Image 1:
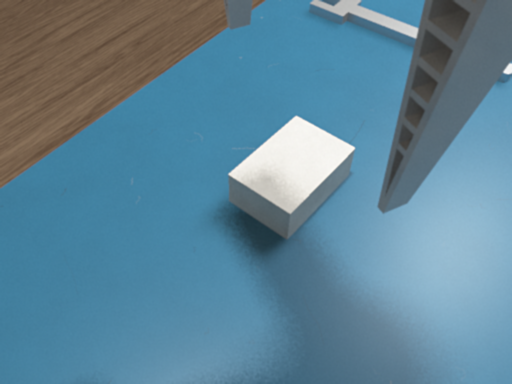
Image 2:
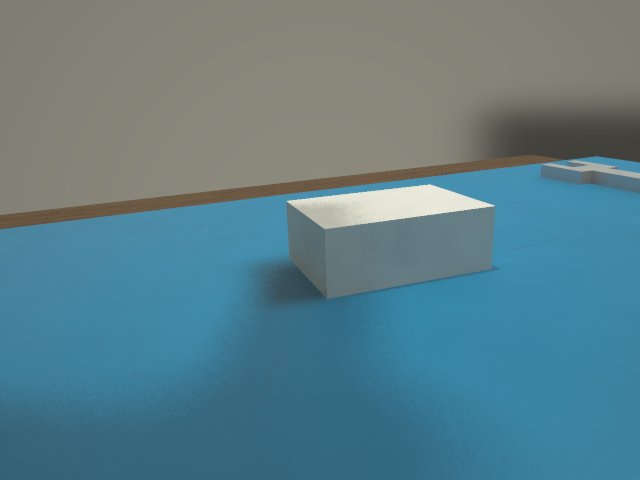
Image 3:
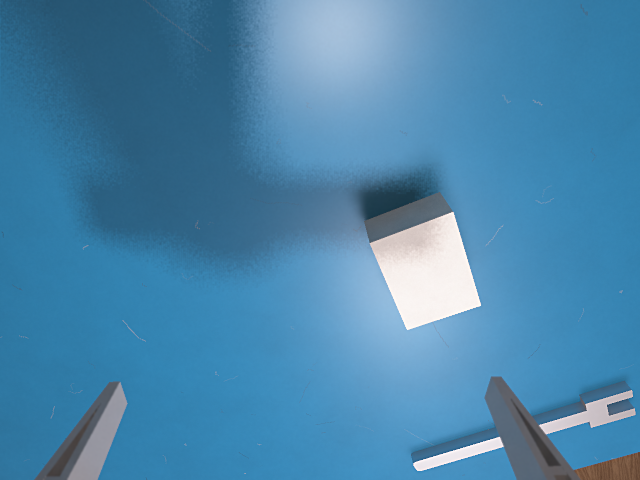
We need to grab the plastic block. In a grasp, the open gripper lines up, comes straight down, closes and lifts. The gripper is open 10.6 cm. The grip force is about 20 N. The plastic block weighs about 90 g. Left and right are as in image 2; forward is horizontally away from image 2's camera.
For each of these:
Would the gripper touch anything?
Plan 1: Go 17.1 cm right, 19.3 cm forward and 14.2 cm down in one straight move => No.
